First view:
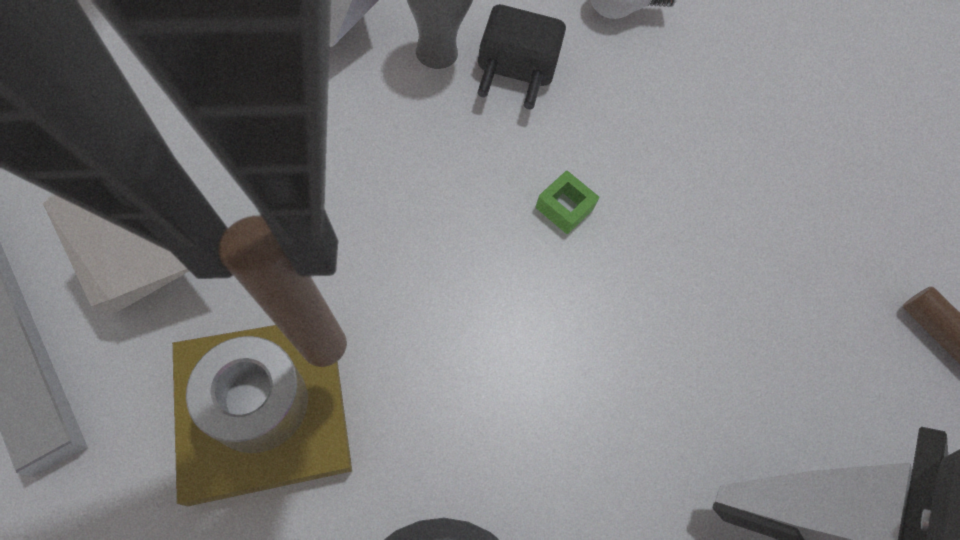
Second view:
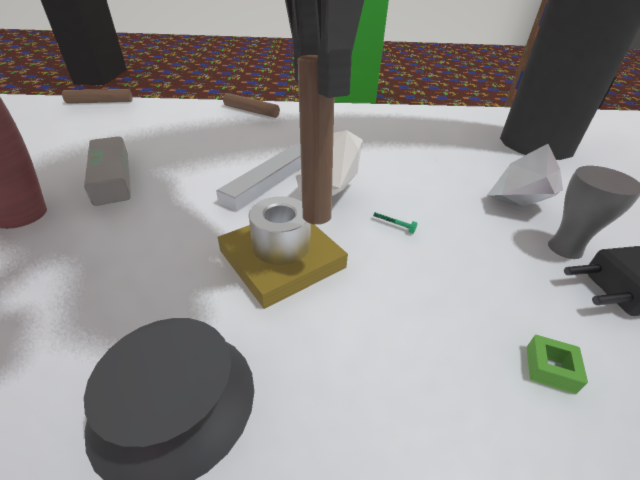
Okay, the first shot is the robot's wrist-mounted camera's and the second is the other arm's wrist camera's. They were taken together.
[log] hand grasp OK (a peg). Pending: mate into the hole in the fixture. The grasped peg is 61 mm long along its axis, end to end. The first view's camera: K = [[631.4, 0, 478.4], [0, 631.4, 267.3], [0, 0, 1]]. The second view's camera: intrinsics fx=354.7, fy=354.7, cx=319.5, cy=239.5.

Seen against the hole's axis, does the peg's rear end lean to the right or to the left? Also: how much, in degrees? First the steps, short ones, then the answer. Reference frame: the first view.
Tip at (324, 345)
50 mm back along its center line: (268, 267)
If it were straight, that would be at (291, 268)
The difference has a component of 22.6 px to the left
At about 5.16 px/mm, that's 22.6 / 5.16 = 4.4 mm
Its rear end leans asin(4.4 / 50) = 5° that way, so its tip points to the right
Answer: left, 5°

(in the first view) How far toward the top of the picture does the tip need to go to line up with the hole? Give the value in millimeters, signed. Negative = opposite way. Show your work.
Tip at (324, 345), hole at (241, 386)
Gap along the axis ≈ 10.2 mm
Pushed straight in, it lands at (329, 356)
Its miss has a component of 32.8 px toward the top of the picture
Scale that way ≈ 3.52 px/mm
Offset = 32.8 / 3.52 = 9.3 mm
Answer: -9.3
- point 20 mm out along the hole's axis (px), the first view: (221, 367)
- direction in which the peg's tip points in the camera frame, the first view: [0.00, 0.42, 0.91]
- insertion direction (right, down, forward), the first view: [-0.09, 0.41, 0.91]
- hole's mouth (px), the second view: (279, 212)
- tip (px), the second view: (317, 217)
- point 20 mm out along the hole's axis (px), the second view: (277, 175)
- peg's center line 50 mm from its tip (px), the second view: (316, 91)
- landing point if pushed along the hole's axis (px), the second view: (316, 236)

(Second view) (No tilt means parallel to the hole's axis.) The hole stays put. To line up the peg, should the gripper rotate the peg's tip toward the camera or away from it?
Rotate the tip 5° away from the camera.
